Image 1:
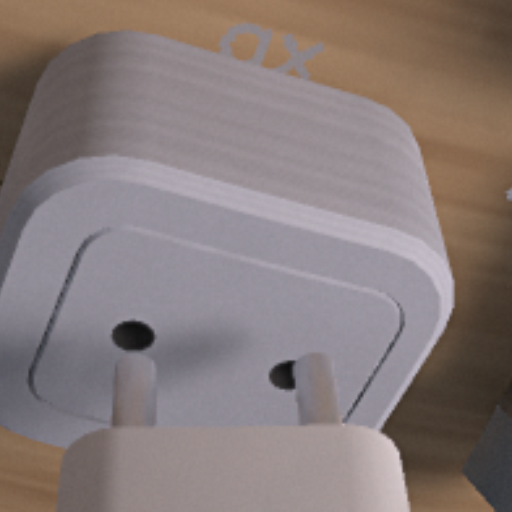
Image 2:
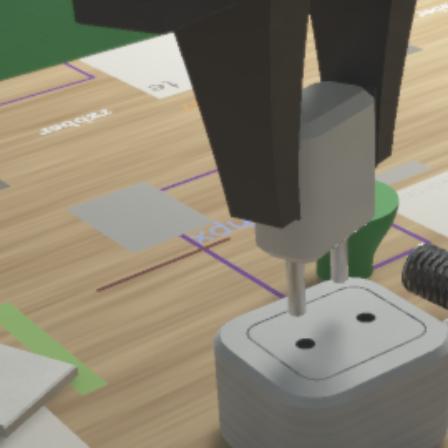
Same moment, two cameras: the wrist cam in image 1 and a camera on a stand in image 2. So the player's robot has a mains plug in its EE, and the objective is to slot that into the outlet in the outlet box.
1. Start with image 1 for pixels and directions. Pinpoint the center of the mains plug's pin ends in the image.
(224, 365)
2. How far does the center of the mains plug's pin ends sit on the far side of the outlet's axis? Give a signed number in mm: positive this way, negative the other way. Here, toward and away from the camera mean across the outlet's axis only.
-5.7
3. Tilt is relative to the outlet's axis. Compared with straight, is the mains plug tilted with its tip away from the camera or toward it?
It's tilted with its tip away from the camera.
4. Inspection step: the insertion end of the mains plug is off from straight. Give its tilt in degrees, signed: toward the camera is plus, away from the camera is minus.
-2°
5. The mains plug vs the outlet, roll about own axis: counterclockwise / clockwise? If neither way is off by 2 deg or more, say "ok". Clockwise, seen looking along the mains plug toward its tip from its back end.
Counterclockwise
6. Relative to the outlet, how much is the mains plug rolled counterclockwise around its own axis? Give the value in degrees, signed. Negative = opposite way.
19
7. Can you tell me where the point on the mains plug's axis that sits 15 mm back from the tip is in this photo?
(228, 466)
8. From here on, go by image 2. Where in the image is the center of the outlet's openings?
(336, 330)
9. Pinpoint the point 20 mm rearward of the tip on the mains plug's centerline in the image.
(316, 222)
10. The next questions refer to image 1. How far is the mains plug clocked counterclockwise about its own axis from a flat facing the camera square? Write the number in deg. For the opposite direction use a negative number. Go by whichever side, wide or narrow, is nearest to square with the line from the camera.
-3
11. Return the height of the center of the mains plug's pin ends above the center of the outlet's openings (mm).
7.4 mm
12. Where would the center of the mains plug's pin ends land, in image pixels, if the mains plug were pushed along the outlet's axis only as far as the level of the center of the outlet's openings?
(223, 320)
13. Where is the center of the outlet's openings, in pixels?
(212, 356)
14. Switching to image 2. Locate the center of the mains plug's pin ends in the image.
(319, 296)
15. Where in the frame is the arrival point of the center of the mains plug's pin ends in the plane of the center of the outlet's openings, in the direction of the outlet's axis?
(319, 321)
